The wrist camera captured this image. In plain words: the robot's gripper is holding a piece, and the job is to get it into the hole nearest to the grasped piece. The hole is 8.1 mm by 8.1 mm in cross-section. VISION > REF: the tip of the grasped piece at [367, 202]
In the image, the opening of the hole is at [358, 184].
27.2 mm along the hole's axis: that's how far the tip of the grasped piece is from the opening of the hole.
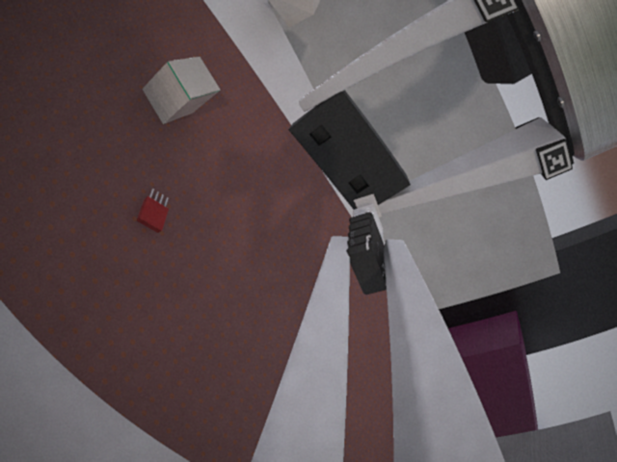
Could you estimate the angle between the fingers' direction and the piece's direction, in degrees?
3

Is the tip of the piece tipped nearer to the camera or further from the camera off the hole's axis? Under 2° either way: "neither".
neither

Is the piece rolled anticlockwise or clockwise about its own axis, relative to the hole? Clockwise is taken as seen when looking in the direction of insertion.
clockwise

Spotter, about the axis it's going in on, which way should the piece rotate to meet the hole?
Counterclockwise

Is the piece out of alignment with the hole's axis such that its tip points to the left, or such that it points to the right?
right

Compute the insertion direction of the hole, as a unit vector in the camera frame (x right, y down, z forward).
[0.11, -0.50, 0.86]

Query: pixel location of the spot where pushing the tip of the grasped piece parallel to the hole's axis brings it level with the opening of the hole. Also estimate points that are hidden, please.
[365, 180]

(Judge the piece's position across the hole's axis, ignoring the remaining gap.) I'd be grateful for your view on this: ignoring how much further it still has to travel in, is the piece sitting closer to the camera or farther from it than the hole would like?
closer

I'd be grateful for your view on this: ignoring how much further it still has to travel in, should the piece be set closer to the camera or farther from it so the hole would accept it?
farther

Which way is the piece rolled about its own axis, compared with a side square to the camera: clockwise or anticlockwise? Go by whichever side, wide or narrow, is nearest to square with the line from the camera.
anticlockwise

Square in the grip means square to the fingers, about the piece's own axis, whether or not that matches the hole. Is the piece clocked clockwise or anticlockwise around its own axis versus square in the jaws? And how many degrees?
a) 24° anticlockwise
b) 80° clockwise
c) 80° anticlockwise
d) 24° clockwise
a

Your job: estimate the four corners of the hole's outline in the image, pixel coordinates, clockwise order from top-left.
[348, 182], [360, 174], [369, 186], [356, 194]
